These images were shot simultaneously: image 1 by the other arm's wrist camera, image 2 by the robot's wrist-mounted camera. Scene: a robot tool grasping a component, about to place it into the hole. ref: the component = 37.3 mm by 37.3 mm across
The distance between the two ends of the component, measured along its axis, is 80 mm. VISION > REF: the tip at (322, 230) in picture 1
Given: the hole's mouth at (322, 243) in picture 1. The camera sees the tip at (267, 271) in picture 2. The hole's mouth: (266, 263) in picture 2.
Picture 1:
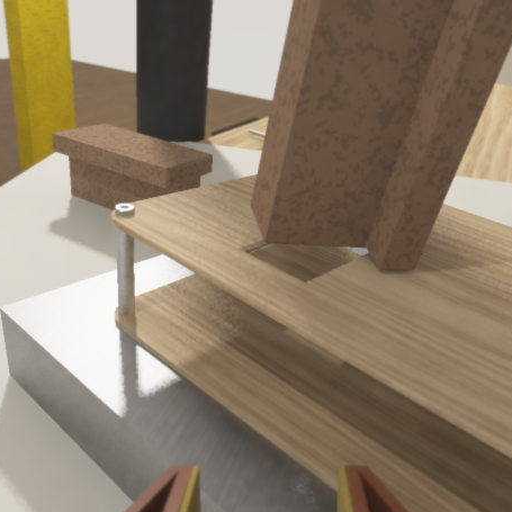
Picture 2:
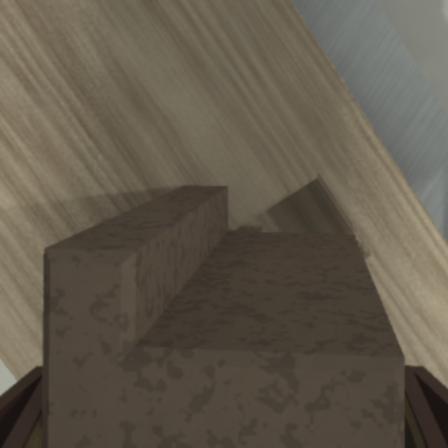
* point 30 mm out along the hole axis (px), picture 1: (340, 133)
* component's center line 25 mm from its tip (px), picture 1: (349, 143)
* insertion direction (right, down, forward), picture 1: [-0.12, 0.88, 0.46]
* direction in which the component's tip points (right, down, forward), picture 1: [-0.22, 0.81, 0.55]
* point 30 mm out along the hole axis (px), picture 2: (266, 319)
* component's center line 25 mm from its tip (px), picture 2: (259, 300)
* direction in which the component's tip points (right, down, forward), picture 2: [0.09, 0.01, 1.00]
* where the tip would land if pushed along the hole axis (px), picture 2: (267, 265)
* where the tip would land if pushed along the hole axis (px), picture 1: (320, 242)

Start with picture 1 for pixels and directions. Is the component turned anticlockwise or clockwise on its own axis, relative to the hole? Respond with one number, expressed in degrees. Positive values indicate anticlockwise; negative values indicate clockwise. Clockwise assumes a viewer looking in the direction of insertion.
-33.5

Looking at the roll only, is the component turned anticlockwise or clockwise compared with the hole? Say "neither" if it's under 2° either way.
clockwise

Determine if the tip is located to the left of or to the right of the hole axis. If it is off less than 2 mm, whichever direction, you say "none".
none

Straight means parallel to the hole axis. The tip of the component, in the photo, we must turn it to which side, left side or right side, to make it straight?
right

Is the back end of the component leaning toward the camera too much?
Yes
